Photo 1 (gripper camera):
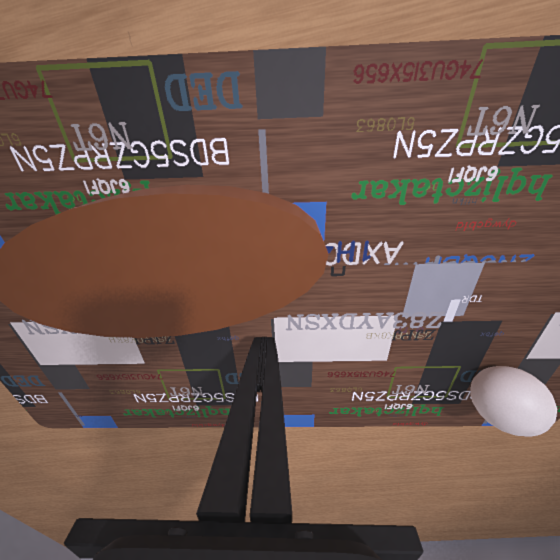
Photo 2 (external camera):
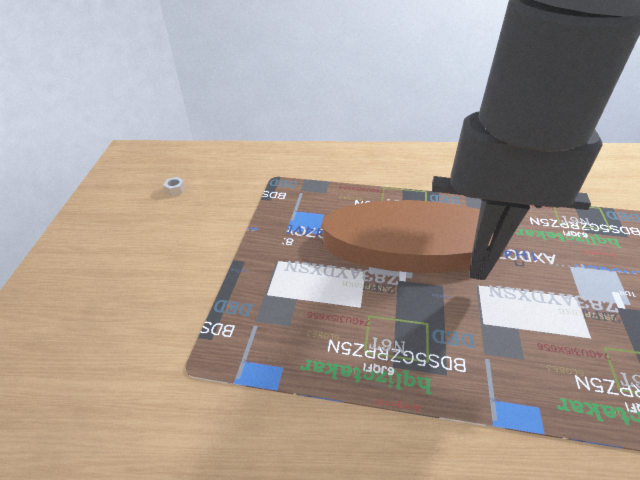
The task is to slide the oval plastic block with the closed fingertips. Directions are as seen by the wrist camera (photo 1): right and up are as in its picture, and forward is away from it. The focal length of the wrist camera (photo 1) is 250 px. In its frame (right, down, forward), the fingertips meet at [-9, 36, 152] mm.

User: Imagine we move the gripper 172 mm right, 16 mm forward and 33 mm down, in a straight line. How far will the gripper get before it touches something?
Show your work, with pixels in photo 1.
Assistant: Path of the gripper's tip: [264, 339] to [522, 383]
Height above the table: 15 mm to 15 mm
After 143 mm, a finger hits the ball at [494, 387].
Answer: About 143 mm

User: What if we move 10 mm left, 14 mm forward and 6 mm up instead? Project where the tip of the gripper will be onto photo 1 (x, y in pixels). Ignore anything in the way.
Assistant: [251, 326]

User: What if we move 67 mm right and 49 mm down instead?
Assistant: [375, 421]

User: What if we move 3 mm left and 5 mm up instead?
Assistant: [258, 331]
